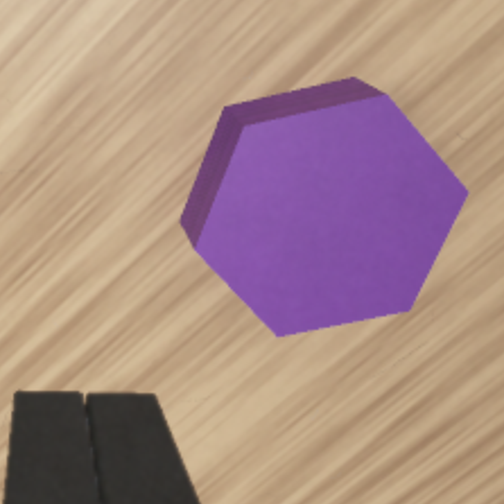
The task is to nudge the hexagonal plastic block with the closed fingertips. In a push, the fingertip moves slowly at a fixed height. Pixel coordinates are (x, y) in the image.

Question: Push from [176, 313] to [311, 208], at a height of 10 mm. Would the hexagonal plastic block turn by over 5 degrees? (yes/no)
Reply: no
